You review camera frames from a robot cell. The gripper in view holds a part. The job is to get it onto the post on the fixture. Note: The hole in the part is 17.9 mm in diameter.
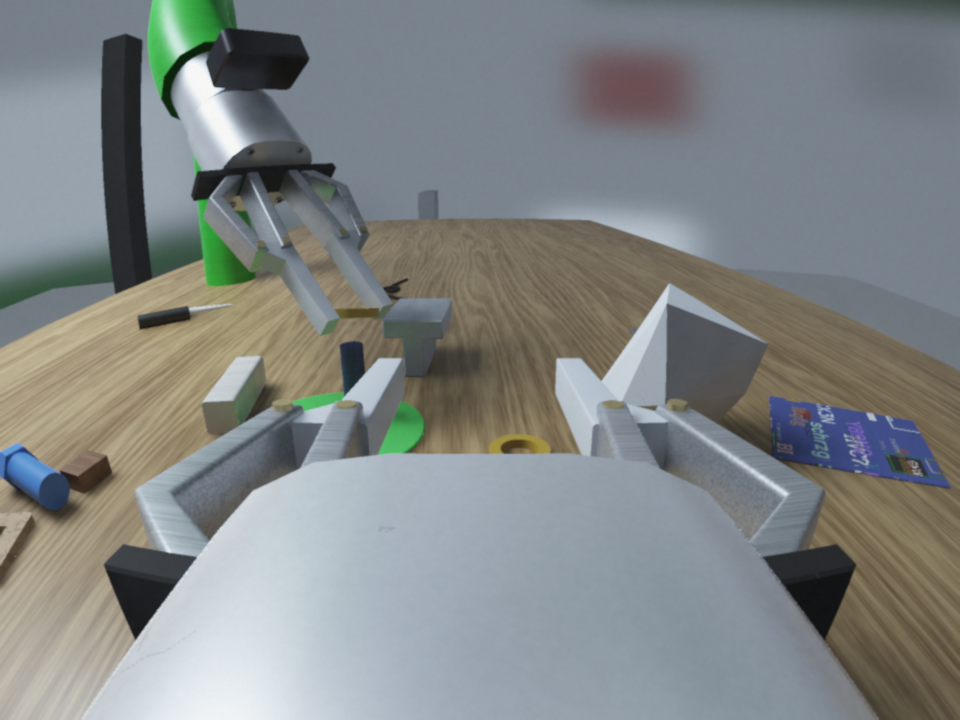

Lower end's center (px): [351, 317]
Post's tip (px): [351, 344]
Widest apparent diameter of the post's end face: 24 px
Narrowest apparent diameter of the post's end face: 7 px
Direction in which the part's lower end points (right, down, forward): [0.00, 0.99, 0.10]
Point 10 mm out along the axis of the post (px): [349, 325]
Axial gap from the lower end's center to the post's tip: 12.5 mm
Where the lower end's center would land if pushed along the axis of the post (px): [353, 341]
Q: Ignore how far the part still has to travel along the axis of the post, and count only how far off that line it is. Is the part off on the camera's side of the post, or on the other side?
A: the other side
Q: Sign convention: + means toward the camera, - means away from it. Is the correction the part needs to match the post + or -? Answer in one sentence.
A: The correction is +.
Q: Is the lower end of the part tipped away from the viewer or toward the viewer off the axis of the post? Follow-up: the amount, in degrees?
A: Toward, 13.2°
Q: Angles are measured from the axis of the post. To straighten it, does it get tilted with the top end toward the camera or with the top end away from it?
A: Top toward
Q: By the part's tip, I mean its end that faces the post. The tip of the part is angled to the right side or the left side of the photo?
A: It is angled to the left side.
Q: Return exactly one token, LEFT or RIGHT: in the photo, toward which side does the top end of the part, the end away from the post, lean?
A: RIGHT
